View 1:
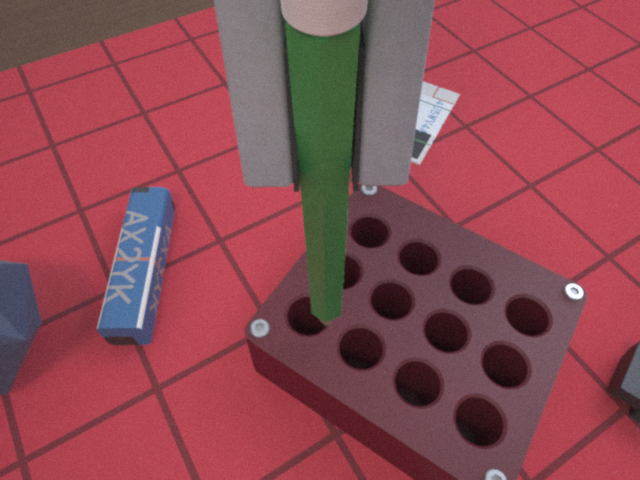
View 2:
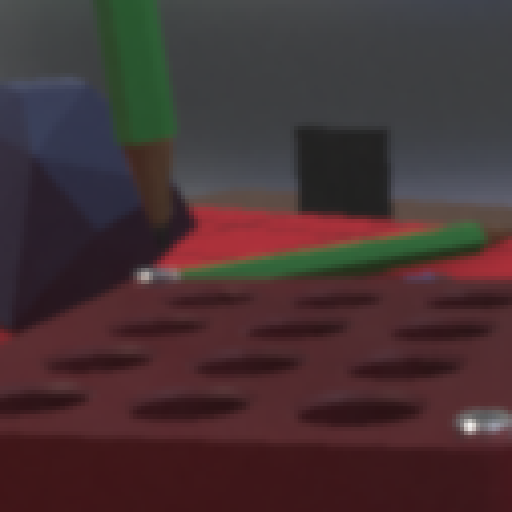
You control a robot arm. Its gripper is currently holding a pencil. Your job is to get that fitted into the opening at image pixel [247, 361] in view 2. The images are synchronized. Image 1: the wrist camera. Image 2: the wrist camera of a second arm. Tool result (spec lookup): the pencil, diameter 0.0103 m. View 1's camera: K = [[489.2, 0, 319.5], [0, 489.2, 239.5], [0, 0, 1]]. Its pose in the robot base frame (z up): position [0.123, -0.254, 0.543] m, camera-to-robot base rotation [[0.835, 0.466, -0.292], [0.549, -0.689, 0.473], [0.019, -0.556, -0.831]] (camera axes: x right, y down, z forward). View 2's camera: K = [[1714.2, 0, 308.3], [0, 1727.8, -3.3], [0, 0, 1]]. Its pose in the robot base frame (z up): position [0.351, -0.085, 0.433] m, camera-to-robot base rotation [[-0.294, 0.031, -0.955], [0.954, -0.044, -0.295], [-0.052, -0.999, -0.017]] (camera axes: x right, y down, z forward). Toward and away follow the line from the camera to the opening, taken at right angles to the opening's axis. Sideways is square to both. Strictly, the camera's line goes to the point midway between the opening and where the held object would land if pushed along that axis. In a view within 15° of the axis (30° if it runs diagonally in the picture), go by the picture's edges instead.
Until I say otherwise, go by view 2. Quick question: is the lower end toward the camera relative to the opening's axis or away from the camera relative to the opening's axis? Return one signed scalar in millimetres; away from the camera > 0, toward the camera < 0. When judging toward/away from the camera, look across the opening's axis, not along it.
42.2

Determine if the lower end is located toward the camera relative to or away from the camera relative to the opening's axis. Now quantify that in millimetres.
Away, 42.2 mm

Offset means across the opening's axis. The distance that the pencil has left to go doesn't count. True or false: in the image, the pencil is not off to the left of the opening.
False

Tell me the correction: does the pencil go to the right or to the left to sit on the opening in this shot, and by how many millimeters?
To the right, 11.6 millimeters

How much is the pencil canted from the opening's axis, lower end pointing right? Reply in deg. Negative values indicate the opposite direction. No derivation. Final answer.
6.1

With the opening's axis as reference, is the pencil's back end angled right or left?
Left

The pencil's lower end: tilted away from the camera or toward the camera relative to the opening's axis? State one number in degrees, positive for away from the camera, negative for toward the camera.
-0.8
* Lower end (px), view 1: (327, 325)
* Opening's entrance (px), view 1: (446, 330)
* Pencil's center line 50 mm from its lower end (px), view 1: (326, 263)
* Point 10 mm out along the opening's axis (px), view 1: (453, 319)
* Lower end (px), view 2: (165, 251)
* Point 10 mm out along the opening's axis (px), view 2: (243, 289)
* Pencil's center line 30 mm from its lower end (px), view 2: (136, 70)
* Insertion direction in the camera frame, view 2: [0.05, 1.00, 0.02]
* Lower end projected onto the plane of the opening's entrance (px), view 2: (168, 308)
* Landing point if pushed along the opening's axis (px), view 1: (326, 336)
